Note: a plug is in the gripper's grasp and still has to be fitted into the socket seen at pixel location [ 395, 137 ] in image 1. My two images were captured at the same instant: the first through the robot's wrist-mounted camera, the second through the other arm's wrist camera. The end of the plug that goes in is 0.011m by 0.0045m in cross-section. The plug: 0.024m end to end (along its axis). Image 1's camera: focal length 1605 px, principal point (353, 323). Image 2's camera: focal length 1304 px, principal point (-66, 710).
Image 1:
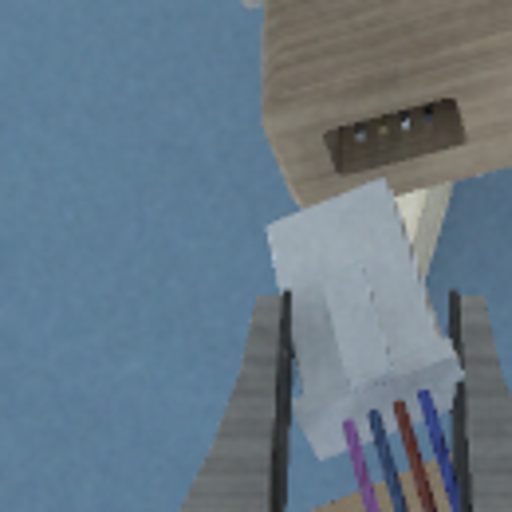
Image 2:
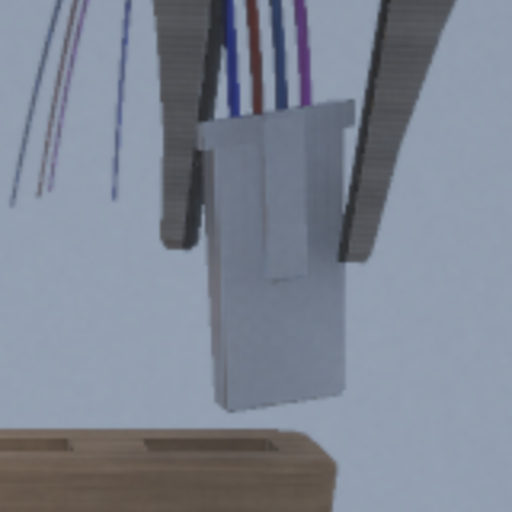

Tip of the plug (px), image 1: (333, 218)
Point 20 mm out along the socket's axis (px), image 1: (410, 294)
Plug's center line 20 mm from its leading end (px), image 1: (376, 372)
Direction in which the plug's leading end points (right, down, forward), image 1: [-0.17, -0.63, 0.76]
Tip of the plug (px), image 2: (279, 399)
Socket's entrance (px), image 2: (209, 444)
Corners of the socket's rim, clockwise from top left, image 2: (141, 437), (268, 437), (281, 451), (149, 451)
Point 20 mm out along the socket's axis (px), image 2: (231, 204)
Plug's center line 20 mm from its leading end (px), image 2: (271, 164)
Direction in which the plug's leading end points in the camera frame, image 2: [0.14, 0.90, 0.42]
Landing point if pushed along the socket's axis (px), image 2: (275, 433)
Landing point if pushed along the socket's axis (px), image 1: (332, 196)

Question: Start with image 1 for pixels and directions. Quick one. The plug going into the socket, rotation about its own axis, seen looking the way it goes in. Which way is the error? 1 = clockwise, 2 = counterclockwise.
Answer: 2

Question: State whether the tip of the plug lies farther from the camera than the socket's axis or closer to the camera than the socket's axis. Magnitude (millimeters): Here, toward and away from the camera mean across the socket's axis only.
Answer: Farther, 5.8 mm

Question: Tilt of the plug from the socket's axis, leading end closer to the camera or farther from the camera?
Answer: Farther

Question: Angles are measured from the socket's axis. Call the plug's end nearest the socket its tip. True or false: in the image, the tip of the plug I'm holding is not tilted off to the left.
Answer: False

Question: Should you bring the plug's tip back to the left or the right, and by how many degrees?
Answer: The right, 8°

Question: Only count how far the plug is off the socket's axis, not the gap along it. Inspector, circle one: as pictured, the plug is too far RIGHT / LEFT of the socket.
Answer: Left

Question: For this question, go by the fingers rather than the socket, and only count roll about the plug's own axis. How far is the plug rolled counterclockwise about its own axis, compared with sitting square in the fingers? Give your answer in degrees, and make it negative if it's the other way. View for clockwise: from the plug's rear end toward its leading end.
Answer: 20

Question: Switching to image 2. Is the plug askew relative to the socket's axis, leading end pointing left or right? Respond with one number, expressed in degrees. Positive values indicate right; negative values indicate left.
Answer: 8

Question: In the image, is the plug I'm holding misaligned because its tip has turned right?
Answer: Yes
